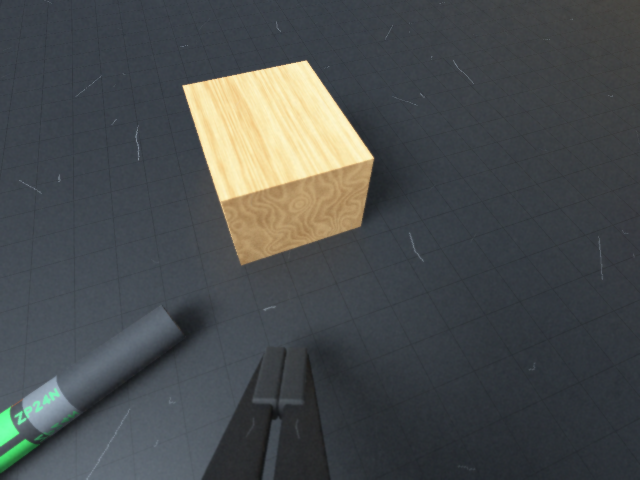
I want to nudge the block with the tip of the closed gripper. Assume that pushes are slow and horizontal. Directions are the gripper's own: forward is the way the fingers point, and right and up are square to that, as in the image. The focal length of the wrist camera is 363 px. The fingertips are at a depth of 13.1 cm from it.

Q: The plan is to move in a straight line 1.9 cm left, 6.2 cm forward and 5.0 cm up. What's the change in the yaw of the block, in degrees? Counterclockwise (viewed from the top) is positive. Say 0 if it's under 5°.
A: -18
